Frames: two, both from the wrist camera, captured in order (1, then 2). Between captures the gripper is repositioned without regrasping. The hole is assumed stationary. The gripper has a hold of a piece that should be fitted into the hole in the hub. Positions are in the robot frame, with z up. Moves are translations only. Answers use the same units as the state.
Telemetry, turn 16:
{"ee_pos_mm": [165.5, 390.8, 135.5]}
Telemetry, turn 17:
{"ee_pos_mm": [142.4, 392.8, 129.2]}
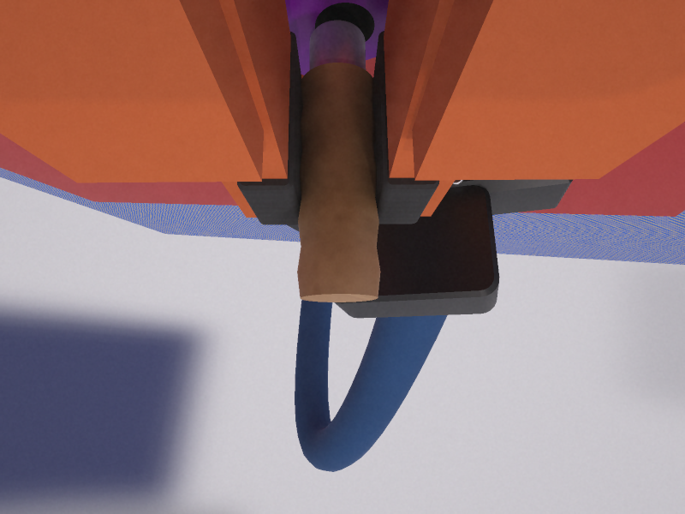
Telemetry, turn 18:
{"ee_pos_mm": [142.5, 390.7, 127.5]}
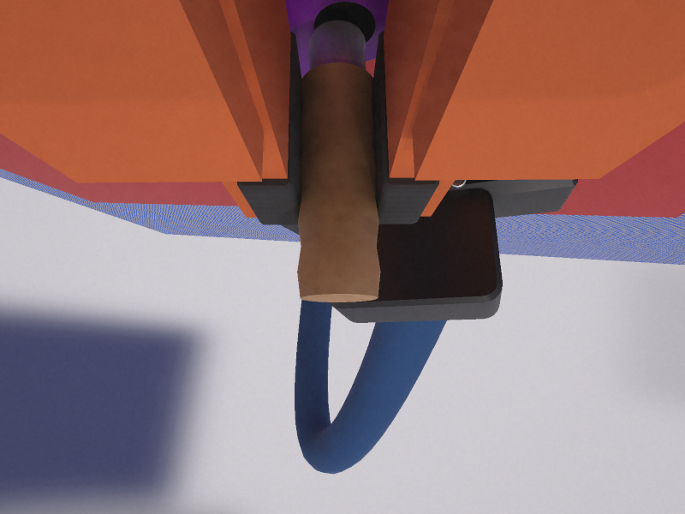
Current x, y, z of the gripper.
[142.5, 390.7, 127.5]
